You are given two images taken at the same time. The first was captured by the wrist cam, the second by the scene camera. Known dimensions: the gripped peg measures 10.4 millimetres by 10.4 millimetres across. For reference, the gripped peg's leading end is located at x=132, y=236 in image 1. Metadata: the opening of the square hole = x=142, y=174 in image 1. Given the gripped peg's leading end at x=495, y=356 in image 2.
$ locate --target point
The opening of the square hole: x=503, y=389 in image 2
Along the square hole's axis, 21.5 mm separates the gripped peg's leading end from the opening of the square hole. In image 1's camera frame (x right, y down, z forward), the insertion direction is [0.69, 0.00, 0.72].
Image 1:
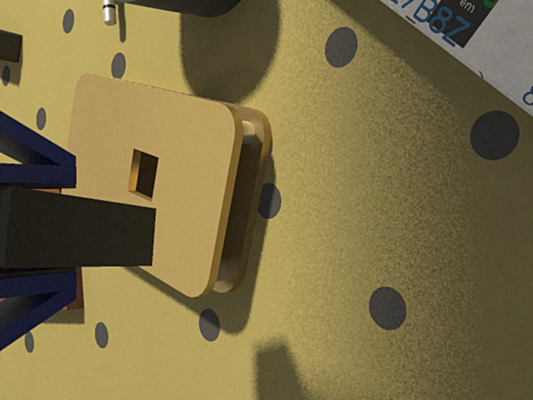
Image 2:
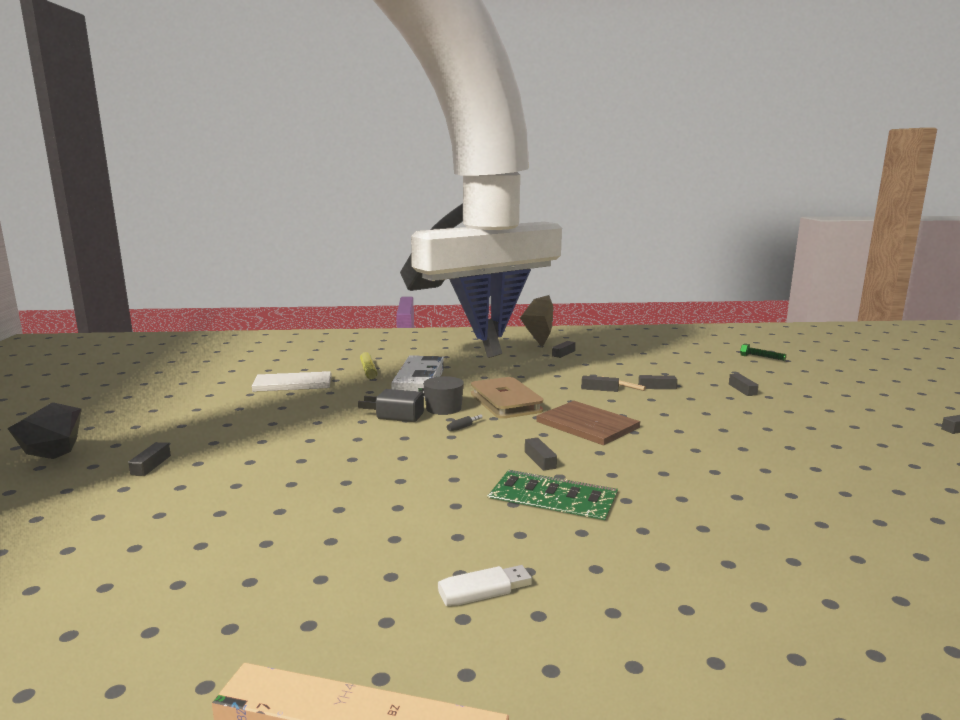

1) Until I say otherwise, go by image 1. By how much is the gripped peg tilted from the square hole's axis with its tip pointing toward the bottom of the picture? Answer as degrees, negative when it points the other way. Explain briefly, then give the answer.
Tip at x=132, y=236
20 mm back along its center line: x=53, y=230
If it were straight, that would be at x=24, y=241
The difference has a component of 12.5 px toward the top of the picture
At about 6.45 px/mm, that's 12.5 / 6.45 = 1.9 mm
Its rear end leans asin(1.9 / 20) = 5° that way, so its tip points toward the bottom of the picture
Final answer: 5
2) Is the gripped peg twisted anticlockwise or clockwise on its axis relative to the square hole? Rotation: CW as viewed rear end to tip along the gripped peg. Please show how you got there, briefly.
Across its tip, its midline runs from x=130, y=260 to x=134, y=211
Matched to the square hole, that would run from x=125, y=259 to x=139, y=212
So it's rolled about 15° anticlockwise
Final answer: anticlockwise
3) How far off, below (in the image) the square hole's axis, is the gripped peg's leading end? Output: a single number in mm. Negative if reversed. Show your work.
Tip at x=132, y=236, square hole at x=142, y=174
Gap along the axis ≈ 21.5 mm
Pushed straight in, it lands at x=220, y=231
Its miss has a component of 56.5 px toward the bottom of the picture
Scale that way ≈ 4.39 px/mm
Offset = 56.5 / 4.39 = 12.9 mm
Final answer: 12.9
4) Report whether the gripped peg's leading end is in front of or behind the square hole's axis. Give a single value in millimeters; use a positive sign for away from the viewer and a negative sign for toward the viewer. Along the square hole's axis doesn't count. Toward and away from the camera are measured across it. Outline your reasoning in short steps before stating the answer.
Image 1: tip at x=132, y=236, square hole at x=142, y=174
Image 2: tip at x=495, y=356, square hole at x=503, y=389
Let g be the gap along the axis, d the offset away from image 1's camera, and s the offset downward in image 1
s ≈ 12.9 mm
In image 1 it looks 1.4 mm out along the axis: 0.83 g + 0.56 d - 0.03 s = 1.4
In image 2 it looks 30.4 mm out along the axis: 0.94 g - 0.26 d + 0.21 s = 30.4
Solving: g = 21.5 mm, d = -28.7 mm
Final answer: -28.7
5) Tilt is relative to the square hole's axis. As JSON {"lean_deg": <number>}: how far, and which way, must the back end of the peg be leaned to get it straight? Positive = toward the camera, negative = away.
{"lean_deg": -21}
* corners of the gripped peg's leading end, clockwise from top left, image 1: x=114, y=211, x=155, y=212, x=151, y=262, x=110, y=259
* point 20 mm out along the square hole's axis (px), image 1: x=65, y=171
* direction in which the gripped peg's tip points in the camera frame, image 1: [0.38, 0.10, 0.92]
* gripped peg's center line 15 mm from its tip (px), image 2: x=490, y=340
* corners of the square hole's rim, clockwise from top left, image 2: x=495, y=388, x=506, y=386, x=511, y=390, x=500, y=391
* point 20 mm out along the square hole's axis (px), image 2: x=503, y=367
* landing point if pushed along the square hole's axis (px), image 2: x=494, y=378
